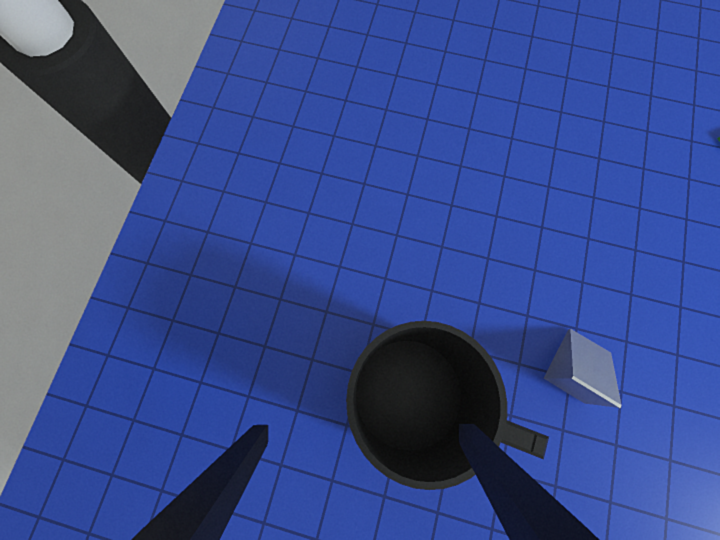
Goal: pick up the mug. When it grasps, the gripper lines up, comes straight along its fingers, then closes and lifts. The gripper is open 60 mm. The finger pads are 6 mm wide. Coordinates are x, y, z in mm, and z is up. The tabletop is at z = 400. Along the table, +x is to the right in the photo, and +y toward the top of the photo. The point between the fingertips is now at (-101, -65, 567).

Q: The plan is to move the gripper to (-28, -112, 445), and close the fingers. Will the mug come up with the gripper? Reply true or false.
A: false
